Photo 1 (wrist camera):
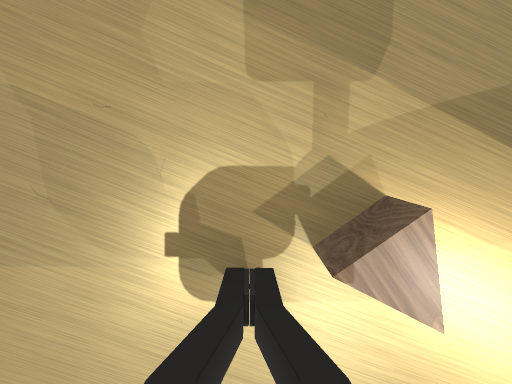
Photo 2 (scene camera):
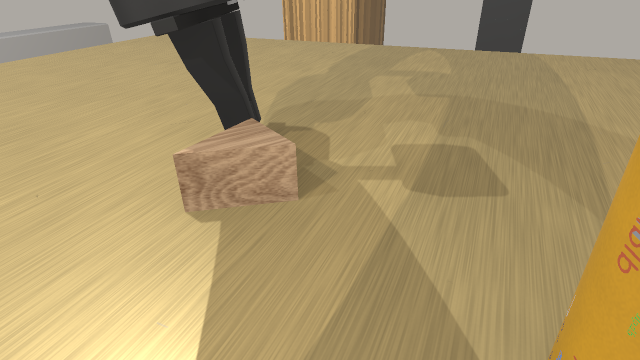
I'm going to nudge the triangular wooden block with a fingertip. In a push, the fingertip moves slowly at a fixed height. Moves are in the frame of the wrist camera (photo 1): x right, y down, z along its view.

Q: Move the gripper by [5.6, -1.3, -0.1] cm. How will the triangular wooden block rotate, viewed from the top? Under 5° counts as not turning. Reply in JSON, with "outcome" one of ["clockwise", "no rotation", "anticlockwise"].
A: {"outcome": "clockwise"}

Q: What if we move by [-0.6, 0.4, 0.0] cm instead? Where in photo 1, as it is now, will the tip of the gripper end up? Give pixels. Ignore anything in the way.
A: [235, 292]
